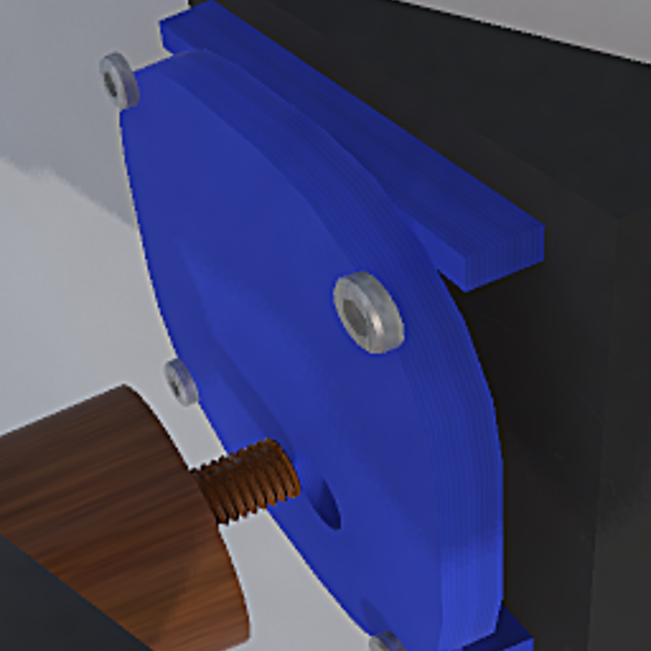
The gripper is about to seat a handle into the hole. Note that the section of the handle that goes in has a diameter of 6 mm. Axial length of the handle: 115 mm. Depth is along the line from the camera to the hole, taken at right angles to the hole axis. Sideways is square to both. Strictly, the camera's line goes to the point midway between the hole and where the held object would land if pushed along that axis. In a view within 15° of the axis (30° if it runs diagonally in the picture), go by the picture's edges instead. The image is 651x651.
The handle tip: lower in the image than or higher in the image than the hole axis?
higher
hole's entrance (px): (316, 490)
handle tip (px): (284, 465)
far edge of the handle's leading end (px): (276, 469)
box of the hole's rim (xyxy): [293, 451, 341, 530]
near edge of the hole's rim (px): (328, 486)
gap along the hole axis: 1.2 mm
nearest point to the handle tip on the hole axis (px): (304, 495)
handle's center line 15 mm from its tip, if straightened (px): (136, 526)
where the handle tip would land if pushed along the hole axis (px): (295, 461)
